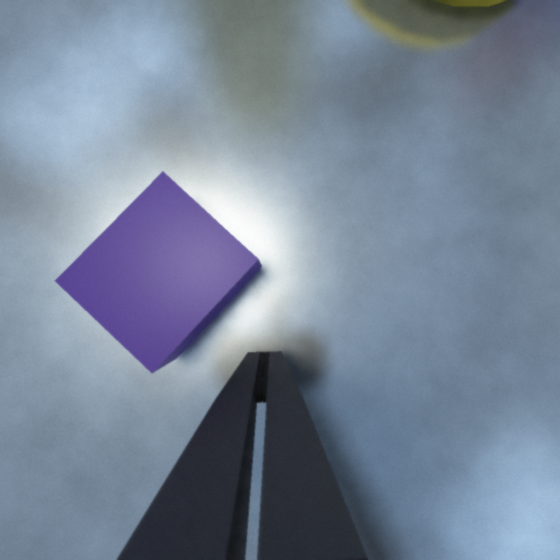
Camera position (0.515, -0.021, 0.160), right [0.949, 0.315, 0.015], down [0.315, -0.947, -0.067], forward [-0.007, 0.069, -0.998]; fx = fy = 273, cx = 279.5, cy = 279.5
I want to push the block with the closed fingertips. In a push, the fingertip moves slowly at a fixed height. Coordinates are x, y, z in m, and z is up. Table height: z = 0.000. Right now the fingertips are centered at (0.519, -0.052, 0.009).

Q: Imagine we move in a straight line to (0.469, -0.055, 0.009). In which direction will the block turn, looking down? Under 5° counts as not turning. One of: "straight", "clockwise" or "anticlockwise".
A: clockwise
